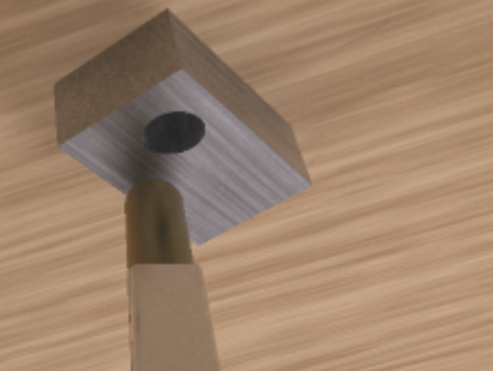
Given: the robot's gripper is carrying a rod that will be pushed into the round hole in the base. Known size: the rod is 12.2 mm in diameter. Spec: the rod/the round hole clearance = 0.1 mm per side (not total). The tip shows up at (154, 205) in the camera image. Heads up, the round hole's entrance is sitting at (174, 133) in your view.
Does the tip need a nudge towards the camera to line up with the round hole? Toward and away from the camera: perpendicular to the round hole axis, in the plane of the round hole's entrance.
yes
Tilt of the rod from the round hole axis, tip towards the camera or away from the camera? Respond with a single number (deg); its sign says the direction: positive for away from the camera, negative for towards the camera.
+22.0
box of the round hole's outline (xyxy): [142, 111, 205, 154]
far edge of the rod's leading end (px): (158, 230)
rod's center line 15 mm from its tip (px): (158, 248)
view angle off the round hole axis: 49.5 degrees
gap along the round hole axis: 4 mm
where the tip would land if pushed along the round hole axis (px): (151, 191)
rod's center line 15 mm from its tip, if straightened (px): (165, 269)
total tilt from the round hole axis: 22.0 degrees
